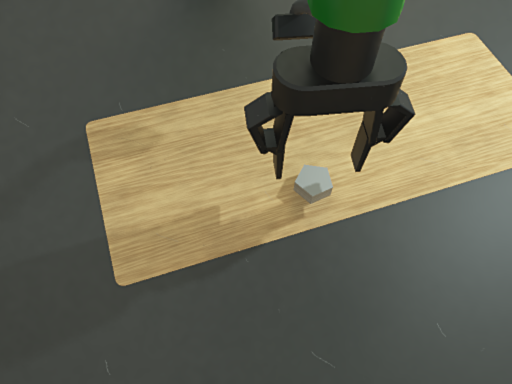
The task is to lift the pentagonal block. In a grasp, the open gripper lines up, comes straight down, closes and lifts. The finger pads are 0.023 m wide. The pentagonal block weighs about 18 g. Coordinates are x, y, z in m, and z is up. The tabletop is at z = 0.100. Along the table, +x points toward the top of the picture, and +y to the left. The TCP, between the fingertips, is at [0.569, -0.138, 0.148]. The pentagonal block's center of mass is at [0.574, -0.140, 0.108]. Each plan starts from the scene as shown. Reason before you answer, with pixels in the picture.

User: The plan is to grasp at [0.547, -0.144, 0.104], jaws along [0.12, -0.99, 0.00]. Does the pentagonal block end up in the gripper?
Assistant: Open fingertips: [283, 209] and [352, 203]
Their height above the table: 0.004 m
Way in: clear.
The fingers overlap it by 0.013 m from their tips.
They meet a corner or a slope.
That's too steep for friction to hold.
Answer: No

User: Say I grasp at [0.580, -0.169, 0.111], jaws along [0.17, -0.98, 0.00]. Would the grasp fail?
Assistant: Open fingertips: [305, 182] and [371, 173]
Their height above the table: 0.011 m
Way in: a finger hits the pentagonal block at [308, 188].
Answer: Yes

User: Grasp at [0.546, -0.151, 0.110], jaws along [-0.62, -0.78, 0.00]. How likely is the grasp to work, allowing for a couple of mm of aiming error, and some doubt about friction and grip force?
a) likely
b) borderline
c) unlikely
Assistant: Open fingertips: [296, 185] and [355, 224]
Their height above the table: 0.010 m
Way in: a finger hits the pentagonal block at [302, 175].
Answer: c
